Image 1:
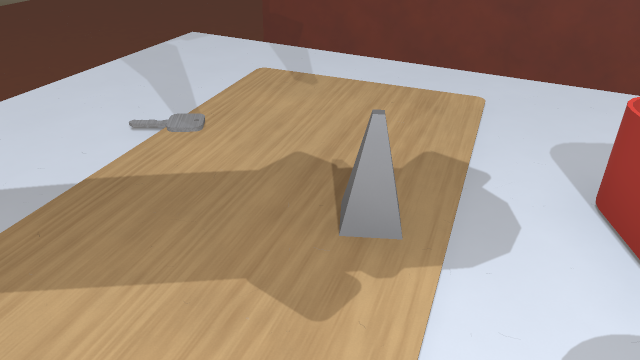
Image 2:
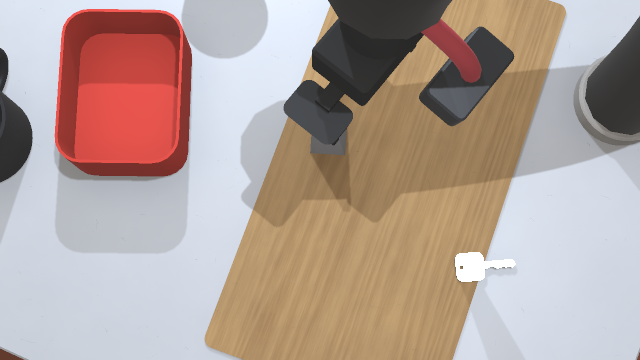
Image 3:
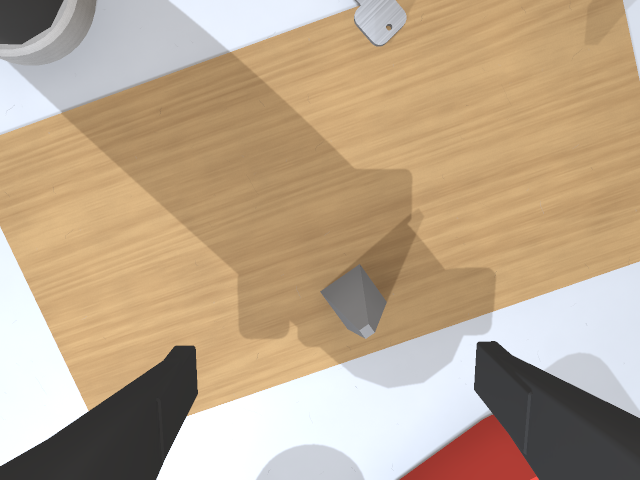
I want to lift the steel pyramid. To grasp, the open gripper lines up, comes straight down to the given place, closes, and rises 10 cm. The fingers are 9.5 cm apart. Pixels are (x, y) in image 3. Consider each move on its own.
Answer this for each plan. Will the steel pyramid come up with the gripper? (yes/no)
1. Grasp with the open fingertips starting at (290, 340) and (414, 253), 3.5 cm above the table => yes
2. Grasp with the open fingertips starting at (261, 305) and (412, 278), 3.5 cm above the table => no
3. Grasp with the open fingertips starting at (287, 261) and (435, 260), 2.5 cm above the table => no
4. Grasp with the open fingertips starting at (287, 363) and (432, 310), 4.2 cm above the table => yes
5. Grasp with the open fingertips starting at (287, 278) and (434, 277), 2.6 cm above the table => no
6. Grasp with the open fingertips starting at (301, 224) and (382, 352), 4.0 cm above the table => yes
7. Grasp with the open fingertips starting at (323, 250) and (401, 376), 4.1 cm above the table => yes
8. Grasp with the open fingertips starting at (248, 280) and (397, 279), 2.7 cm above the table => no
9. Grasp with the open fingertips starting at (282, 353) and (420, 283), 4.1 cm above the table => yes
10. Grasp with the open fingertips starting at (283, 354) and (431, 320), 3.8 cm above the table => no
